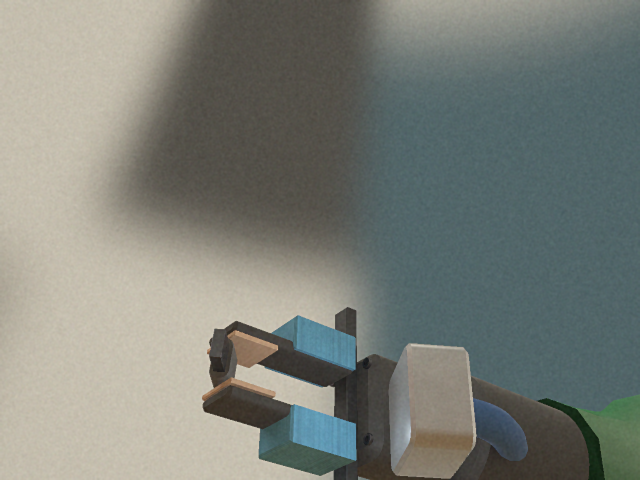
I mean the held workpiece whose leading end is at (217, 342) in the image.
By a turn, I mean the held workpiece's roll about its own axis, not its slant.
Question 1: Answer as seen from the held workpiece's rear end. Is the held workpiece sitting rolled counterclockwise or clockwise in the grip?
Counterclockwise

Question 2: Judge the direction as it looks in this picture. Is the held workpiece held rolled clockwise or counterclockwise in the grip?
Clockwise
